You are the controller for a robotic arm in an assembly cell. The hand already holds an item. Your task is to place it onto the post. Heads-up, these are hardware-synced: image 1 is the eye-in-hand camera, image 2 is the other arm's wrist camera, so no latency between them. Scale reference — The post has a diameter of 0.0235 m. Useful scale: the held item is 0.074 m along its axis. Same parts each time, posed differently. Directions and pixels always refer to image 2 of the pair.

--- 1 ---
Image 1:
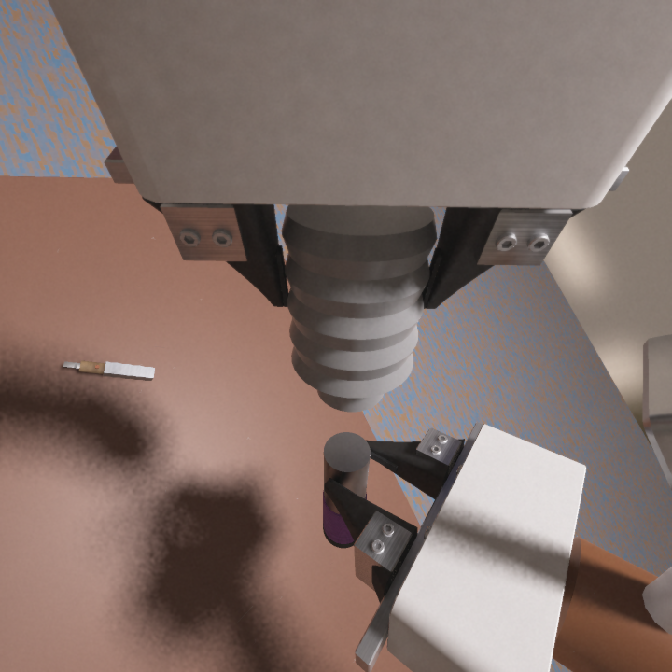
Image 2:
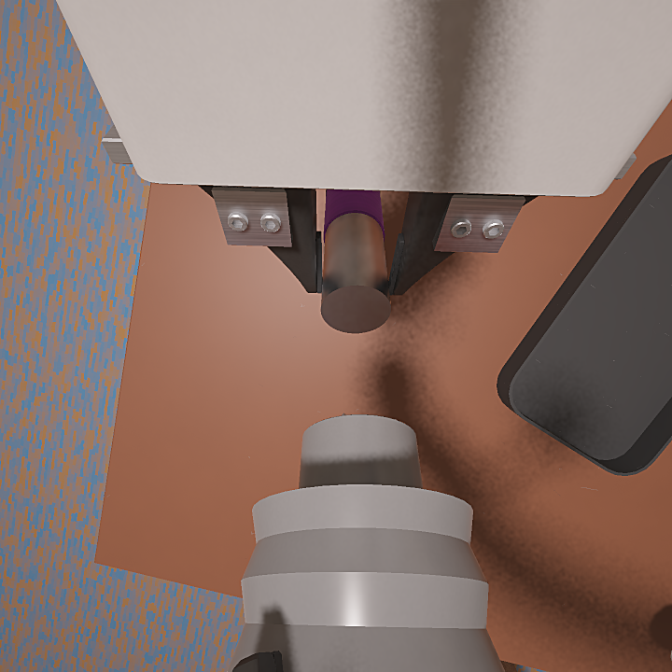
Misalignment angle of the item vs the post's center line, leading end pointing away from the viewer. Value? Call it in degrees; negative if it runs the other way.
0
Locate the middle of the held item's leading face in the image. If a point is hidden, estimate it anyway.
[358, 439]
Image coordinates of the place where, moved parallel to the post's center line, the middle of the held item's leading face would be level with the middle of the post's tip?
[355, 311]
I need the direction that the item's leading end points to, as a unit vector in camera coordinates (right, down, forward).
[0.02, -0.78, 0.63]
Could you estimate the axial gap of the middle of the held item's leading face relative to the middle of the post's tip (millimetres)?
45 mm

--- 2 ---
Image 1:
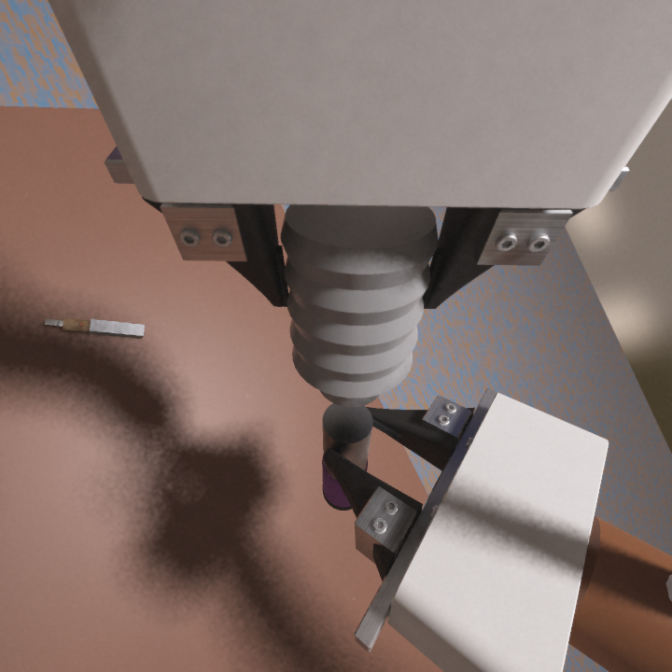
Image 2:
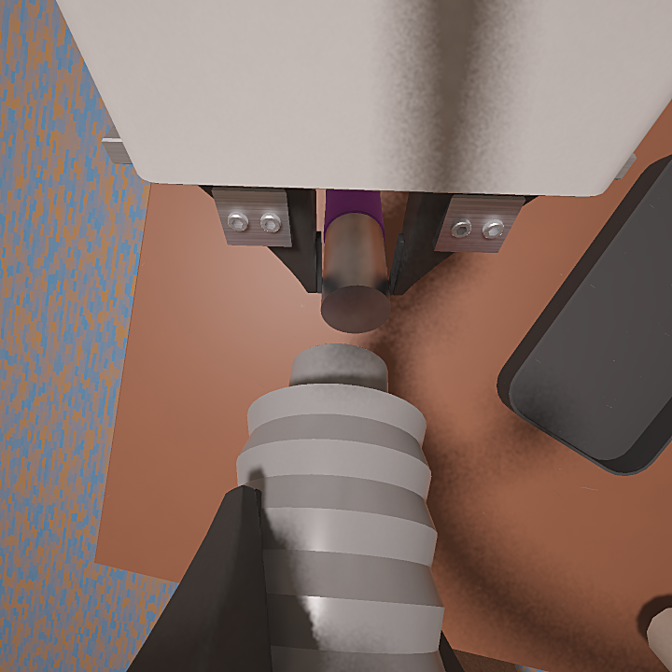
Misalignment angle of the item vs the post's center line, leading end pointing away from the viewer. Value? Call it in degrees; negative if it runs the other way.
-2
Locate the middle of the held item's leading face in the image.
[339, 370]
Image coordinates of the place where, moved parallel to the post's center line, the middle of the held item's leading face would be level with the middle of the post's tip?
[340, 317]
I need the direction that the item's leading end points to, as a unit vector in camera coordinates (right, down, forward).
[0.06, -0.80, 0.60]
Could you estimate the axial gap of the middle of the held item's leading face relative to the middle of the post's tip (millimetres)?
22 mm
